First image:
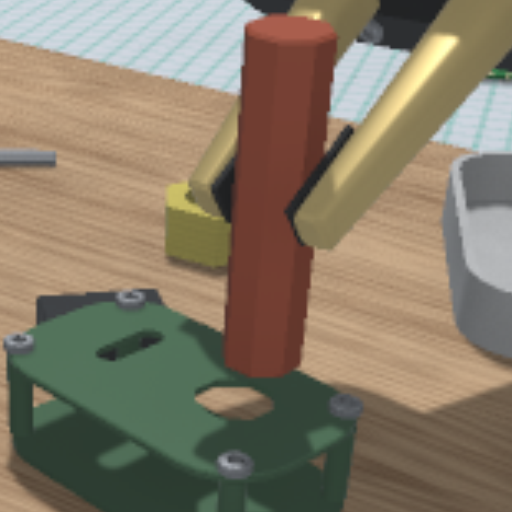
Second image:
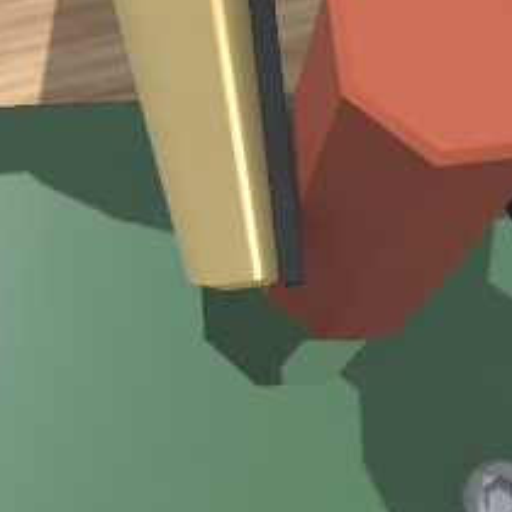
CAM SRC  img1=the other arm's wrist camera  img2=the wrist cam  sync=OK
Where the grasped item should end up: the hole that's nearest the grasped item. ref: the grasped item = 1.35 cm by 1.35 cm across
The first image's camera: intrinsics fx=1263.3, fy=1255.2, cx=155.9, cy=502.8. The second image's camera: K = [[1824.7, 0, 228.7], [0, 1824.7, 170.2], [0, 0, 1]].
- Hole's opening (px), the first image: (234, 399)
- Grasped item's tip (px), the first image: (261, 360)
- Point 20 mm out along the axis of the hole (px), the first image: (242, 300)
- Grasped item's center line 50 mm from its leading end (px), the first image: (286, 81)
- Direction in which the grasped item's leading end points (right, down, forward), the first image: [-0.03, 0.80, 0.59]
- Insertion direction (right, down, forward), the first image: [-0.04, 0.82, 0.57]
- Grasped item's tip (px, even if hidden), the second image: (344, 253)
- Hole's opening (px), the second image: (288, 299)
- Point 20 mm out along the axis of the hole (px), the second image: (305, 247)
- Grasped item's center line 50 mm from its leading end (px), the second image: (446, 70)
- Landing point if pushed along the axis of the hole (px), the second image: (334, 276)
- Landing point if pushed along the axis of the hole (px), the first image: (256, 404)
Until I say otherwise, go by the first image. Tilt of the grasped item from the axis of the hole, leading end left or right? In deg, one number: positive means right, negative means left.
0
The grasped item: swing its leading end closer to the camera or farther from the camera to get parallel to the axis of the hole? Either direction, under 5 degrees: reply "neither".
neither
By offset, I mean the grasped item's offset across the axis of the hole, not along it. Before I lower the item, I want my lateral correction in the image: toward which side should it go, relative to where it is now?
The left.
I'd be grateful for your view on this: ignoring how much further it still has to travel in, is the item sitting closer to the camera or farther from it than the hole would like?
closer
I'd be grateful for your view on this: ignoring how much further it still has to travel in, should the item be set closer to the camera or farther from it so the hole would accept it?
farther
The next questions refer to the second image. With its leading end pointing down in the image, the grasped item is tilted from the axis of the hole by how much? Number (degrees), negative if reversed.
-1
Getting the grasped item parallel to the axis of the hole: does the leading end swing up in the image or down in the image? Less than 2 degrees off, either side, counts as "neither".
neither
